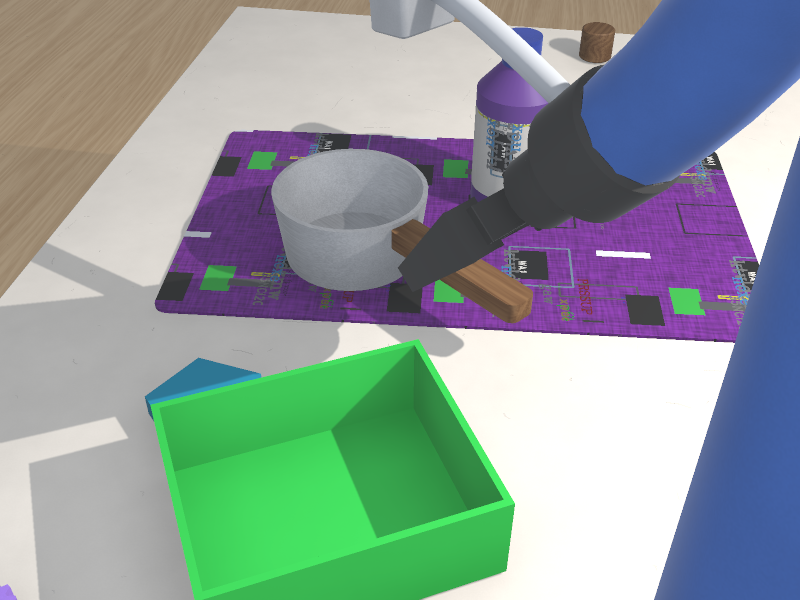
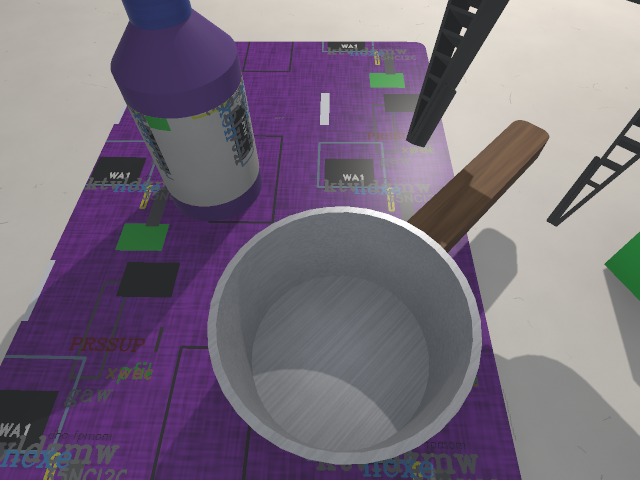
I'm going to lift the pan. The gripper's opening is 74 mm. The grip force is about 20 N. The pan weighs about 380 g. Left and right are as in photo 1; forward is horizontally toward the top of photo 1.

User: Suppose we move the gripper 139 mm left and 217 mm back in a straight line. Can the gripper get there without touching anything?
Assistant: No
